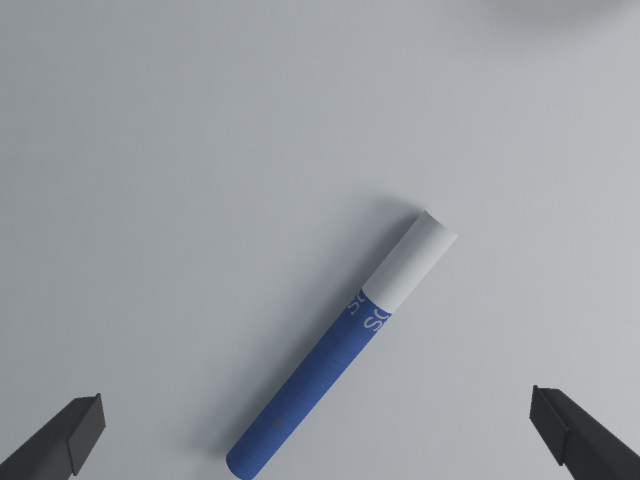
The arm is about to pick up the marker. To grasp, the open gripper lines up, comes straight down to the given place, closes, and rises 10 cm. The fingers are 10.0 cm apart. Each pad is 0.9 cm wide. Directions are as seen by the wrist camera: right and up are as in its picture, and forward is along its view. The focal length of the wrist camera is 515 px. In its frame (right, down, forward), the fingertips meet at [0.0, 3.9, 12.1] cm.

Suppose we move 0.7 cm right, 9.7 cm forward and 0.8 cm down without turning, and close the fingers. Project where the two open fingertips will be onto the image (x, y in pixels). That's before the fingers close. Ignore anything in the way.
[217, 352] and [453, 347]

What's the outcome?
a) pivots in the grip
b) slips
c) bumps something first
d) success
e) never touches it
d

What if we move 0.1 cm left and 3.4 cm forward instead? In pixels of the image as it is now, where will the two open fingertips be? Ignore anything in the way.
[149, 372] and [482, 365]

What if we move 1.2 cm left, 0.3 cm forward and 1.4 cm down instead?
[58, 466] and [477, 457]
